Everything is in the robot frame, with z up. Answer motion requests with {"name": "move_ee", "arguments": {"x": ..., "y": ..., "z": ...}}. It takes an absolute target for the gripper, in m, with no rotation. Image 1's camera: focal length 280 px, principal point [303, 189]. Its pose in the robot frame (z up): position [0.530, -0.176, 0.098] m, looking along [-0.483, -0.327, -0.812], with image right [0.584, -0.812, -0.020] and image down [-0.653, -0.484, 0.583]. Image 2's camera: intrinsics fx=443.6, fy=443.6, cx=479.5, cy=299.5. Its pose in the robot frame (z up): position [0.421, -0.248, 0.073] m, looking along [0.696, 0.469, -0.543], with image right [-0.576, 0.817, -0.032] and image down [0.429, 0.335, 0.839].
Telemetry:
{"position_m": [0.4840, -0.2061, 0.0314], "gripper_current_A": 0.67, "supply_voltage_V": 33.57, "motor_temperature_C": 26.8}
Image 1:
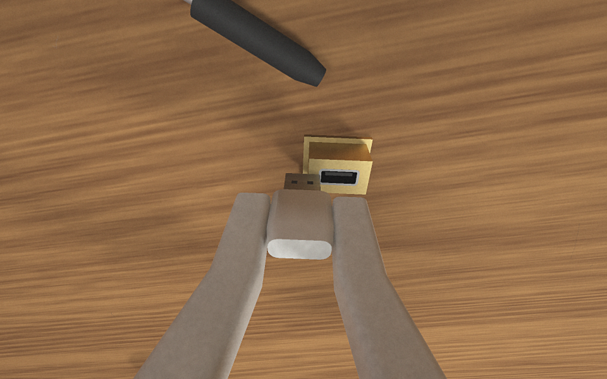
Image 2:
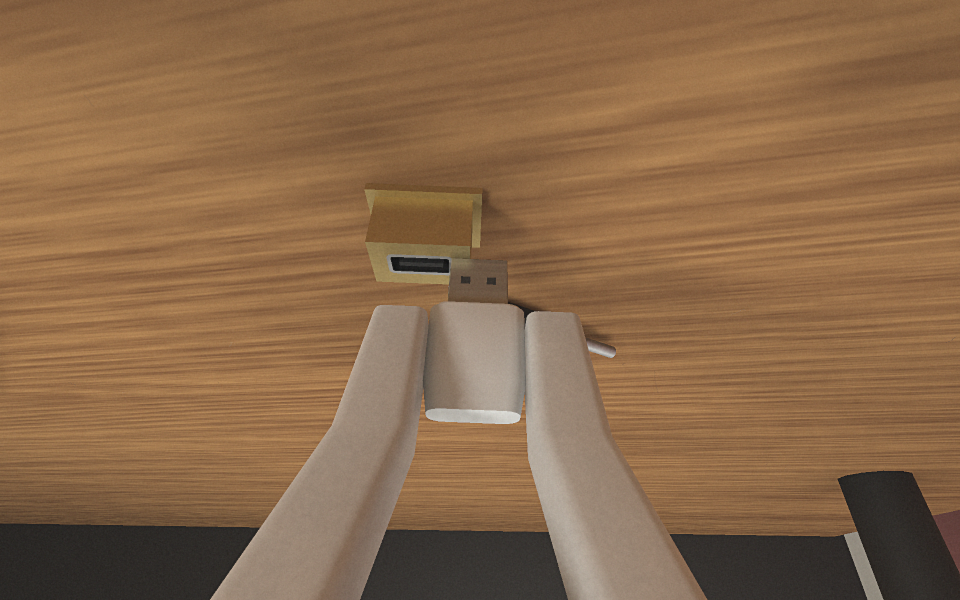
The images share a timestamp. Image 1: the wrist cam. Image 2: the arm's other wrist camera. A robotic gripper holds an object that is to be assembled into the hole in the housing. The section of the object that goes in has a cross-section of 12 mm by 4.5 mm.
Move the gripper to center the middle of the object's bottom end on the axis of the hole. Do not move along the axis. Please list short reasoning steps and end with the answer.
Now at [0.4840, -0.2061, 0.0314]
Move by [0.0079, -0.0100, 0.0000]
x: 0.4840 + 0.0079 = 0.4919
y: -0.2061 - 0.0100 = -0.2161
z: 0.0314 + 0.0000 = 0.0314
Answer: {"name": "move_ee", "arguments": {"x": 0.4919, "y": -0.2161, "z": 0.0314}}
